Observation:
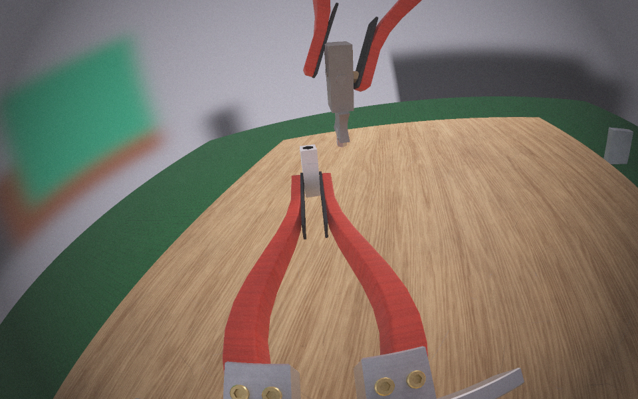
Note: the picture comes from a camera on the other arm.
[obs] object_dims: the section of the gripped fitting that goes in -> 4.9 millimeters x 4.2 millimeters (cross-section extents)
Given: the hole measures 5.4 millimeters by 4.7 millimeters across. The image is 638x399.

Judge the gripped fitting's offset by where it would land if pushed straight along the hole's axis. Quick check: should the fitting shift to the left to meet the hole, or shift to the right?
It should shift to the left.
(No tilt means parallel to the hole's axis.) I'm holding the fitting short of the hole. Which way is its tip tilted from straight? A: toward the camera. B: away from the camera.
B
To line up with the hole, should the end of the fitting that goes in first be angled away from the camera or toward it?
toward
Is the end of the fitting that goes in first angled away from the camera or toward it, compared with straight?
away
